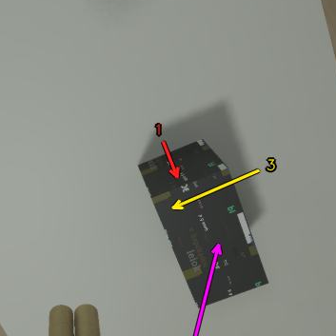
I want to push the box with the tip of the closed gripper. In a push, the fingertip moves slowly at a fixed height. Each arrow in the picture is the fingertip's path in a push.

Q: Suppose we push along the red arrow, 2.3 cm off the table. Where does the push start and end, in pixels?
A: From [163, 142] to [177, 176]

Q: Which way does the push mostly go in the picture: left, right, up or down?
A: down

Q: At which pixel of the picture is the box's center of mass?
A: [200, 221]

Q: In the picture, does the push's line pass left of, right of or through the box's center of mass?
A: Through it

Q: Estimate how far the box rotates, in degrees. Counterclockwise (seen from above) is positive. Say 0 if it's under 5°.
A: 0
